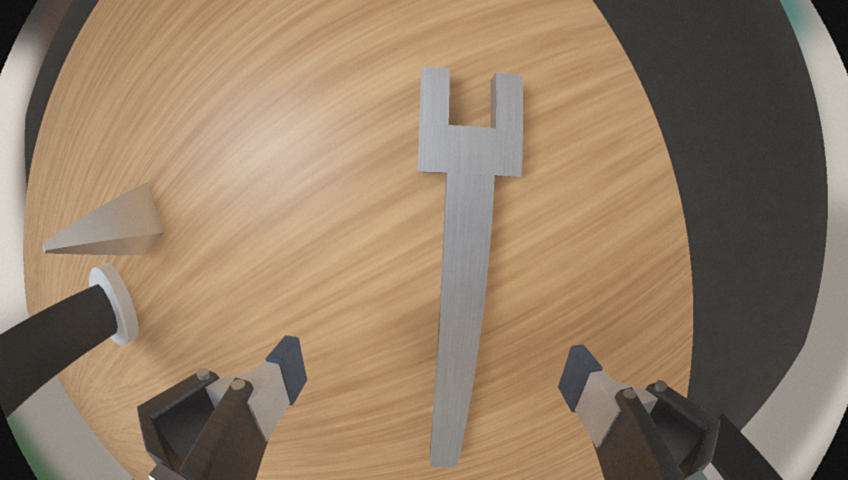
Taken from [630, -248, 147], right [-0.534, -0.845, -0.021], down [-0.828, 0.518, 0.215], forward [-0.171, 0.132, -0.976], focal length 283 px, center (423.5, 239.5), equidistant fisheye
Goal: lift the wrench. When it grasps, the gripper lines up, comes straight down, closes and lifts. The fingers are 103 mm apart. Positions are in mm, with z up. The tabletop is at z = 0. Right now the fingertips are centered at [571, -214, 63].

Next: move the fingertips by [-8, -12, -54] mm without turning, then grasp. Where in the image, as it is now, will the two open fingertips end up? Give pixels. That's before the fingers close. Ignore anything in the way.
[367, 306] and [549, 309]

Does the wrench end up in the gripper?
Yes.
